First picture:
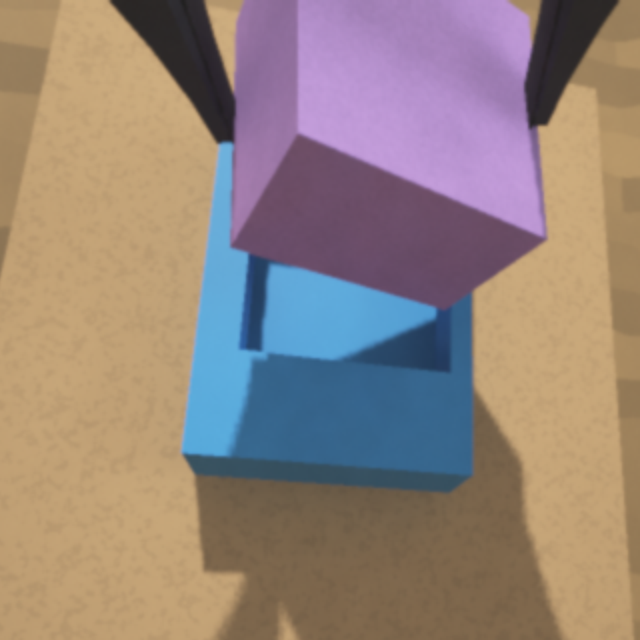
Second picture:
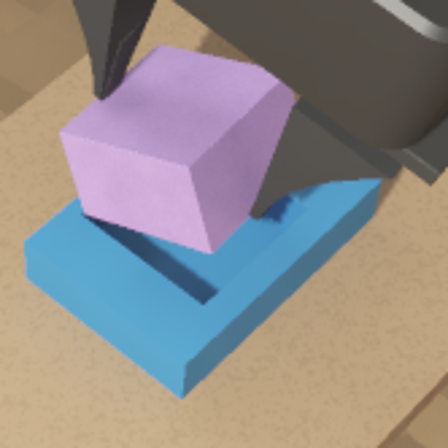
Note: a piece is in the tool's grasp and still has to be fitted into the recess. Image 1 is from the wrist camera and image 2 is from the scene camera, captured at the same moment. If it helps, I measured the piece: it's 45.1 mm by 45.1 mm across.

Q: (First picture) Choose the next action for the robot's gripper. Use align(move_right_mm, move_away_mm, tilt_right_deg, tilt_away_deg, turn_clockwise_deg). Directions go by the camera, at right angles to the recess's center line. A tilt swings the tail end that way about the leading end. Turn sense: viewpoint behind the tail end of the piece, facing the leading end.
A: align(4.5, -5.5, -22, -1, 4)

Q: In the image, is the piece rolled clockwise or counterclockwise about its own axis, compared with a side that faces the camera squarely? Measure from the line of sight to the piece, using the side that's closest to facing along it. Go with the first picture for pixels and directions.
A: Counterclockwise
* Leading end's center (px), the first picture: (347, 177)
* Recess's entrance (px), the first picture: (353, 267)
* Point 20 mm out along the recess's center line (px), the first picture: (365, 208)
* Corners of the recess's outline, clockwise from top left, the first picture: (257, 164), (452, 197), (451, 373), (238, 349)
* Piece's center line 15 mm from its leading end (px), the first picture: (387, 125)
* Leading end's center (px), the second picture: (195, 186)
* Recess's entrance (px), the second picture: (194, 211)
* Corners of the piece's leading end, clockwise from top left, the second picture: (85, 214), (180, 125), (307, 158), (212, 254)
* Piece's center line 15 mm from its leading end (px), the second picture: (183, 143)
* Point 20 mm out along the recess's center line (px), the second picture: (198, 168)
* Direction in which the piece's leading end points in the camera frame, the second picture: [0.28, 0.81, 0.52]
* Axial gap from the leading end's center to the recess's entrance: 20.6 mm
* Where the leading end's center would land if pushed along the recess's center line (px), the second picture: (191, 231)
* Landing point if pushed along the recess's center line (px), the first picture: (337, 242)
